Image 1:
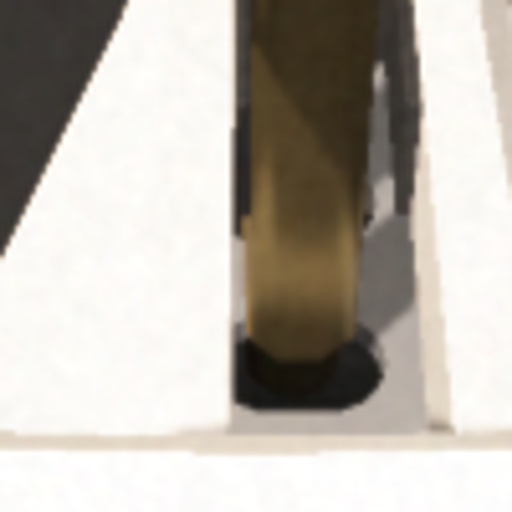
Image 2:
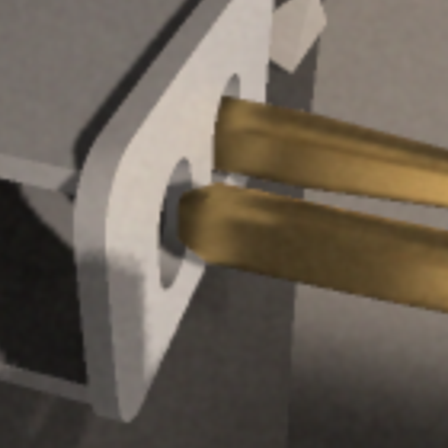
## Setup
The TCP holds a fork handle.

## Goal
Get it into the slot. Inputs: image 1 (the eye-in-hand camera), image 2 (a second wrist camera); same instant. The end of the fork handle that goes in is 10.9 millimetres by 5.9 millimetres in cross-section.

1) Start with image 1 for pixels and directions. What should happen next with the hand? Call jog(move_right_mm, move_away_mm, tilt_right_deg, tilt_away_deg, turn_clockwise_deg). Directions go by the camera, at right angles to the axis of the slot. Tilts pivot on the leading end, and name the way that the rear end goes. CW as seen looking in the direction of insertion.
jog(0.0, -1.8, 0, 0, 0)
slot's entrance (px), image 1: [299, 362]
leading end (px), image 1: [299, 346]
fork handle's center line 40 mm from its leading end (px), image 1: [309, 70]
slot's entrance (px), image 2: [175, 224]
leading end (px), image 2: [181, 216]
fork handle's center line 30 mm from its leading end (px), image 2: [421, 267]
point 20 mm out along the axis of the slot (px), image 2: [335, 258]
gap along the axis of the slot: 0.02 cm
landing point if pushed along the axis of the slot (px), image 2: [180, 215]
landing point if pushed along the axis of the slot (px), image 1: [299, 347]
